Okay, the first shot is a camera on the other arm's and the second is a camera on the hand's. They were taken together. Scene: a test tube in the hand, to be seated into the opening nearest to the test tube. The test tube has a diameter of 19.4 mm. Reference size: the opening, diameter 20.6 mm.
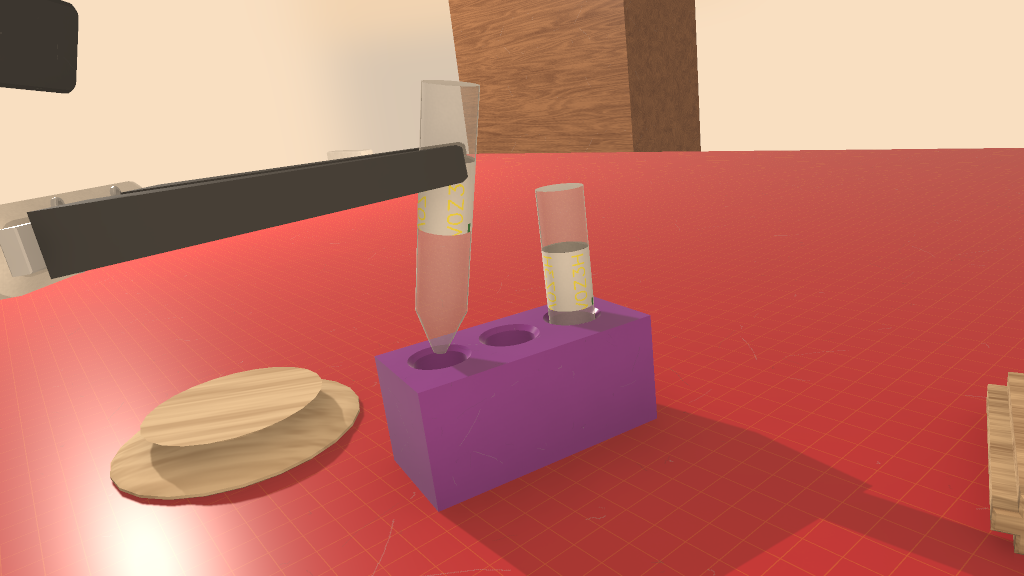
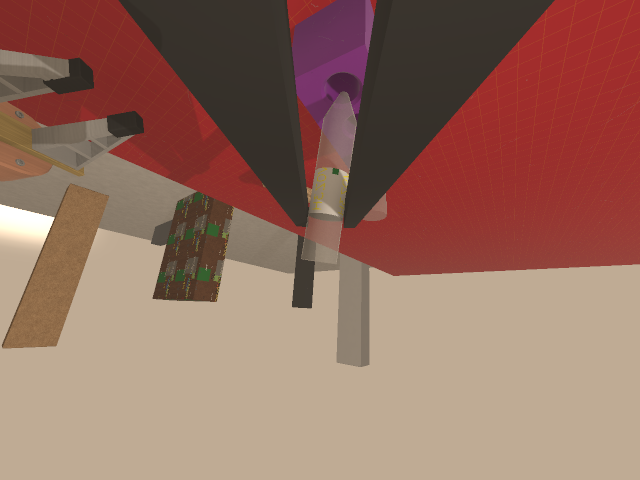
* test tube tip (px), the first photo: [439, 351]
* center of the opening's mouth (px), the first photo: [439, 356]
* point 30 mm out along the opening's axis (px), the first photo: [427, 281]
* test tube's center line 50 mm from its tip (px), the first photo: [444, 225]
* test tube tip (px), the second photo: [344, 94]
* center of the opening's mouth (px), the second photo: [341, 91]
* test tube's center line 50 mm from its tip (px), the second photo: [331, 176]
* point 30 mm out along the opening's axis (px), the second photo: [340, 133]
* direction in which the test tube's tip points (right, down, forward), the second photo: [0.15, -0.98, 0.11]
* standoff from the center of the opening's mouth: 1.6 mm
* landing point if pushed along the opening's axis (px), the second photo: [344, 92]
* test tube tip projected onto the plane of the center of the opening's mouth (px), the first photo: [440, 355]
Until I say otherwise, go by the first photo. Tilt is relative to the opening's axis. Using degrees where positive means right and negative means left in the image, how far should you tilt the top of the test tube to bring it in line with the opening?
-10.2°
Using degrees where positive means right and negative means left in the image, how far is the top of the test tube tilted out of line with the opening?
10.2°
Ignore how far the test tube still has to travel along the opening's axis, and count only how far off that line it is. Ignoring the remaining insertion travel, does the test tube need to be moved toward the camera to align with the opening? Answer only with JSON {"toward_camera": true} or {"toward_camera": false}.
{"toward_camera": true}
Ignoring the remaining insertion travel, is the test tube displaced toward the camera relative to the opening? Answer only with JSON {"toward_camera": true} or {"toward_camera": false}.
{"toward_camera": false}
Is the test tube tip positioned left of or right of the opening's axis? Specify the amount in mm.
right, 0.4 mm
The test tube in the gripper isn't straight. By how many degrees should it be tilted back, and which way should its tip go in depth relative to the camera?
6.9°, tip toward the camera
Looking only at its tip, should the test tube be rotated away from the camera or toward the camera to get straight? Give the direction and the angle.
Toward the camera, 6.9°
